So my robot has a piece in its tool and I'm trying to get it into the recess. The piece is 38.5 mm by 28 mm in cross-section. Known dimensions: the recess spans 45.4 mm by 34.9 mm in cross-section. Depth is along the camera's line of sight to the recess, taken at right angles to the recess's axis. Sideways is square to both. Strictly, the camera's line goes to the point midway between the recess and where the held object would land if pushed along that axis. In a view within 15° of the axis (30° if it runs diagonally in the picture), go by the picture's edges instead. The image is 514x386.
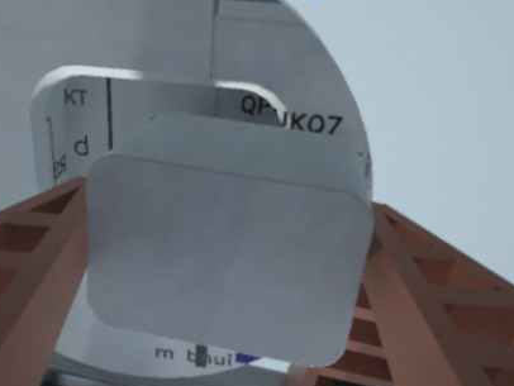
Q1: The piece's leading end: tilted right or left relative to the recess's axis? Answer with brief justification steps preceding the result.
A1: Leading end at (245, 194)
20 mm back along its center line: (226, 245)
If it were straight, that would be at (234, 250)
The difference has a component of 9.7 px left
At about 6.66 px/mm, that's 9.7 / 6.66 = 1.5 mm
Its rear end leans asin(1.5 / 20) = 4° that way, so its leading end points right
Answer: Right
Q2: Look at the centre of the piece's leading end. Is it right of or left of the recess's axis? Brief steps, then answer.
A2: Leading end at (245, 194), recess at (158, 173)
Gap along the axis ≈ 1.7 mm
Pushed straight in, it lands at (246, 190)
Its miss has a component of 87.5 px right
Scale that way ≈ 5.22 px/mm
Offset = 87.5 / 5.22 = 16.8 mm
Answer: Right
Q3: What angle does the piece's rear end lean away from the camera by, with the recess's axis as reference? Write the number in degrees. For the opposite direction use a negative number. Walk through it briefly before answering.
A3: If it were straight, the piece would be seen about 25° from end-on
It's seen about 24° from end-on
Its rear end leans 25 - 24 = 1° closer to the camera, so its leading end points farther from the camera
Answer: -1
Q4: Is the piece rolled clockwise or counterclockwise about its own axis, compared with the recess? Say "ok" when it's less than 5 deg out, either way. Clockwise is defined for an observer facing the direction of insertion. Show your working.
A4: Across its leading end, its midline runs from (147, 178) to (348, 211)
Matched to the recess, that would run from (147, 181) to (349, 208)
So it's rolled about 2° clockwise
Answer: ok
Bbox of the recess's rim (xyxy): [36, 72, 286, 263]
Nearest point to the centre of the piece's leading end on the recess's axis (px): (156, 177)
